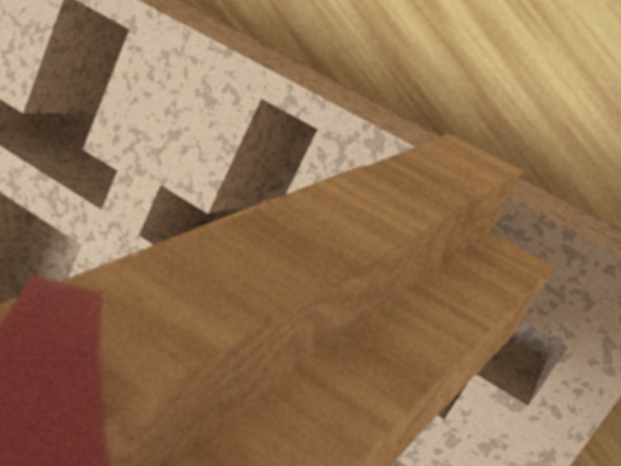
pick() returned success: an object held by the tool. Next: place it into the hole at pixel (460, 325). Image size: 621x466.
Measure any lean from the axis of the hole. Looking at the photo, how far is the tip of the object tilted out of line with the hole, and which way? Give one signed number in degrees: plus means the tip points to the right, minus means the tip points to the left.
8°

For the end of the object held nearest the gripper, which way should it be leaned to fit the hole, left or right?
right

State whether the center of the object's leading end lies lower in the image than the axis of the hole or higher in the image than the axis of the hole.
higher

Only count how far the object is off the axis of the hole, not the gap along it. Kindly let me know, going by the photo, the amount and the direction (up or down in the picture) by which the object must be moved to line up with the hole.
Down, 19 mm

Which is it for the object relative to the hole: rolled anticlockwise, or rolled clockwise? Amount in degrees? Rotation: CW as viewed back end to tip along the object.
2° anticlockwise

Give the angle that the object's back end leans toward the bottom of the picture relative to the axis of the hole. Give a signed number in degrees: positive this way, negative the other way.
7

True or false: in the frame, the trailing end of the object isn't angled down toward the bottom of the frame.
False

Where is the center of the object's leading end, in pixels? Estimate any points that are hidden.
(437, 246)

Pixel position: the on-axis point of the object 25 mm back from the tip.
(383, 282)

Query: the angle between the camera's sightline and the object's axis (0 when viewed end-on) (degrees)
24

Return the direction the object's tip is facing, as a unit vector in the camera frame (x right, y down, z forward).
[0.57, -0.29, 0.77]

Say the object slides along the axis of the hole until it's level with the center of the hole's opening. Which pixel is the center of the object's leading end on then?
(456, 235)

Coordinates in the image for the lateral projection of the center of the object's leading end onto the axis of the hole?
(442, 346)
